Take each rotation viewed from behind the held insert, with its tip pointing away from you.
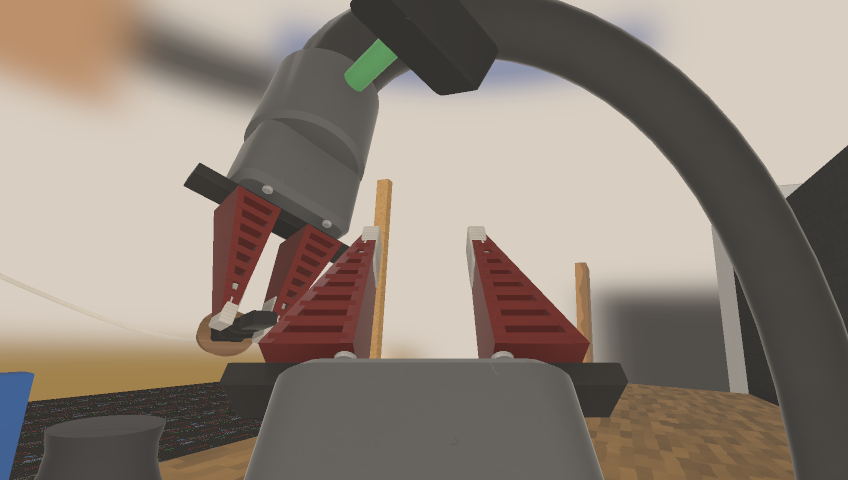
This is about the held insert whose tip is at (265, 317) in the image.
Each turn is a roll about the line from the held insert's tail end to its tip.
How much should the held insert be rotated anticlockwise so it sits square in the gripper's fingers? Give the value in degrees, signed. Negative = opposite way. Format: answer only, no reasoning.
19
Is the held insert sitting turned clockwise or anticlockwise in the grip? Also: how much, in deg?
clockwise, 19 deg
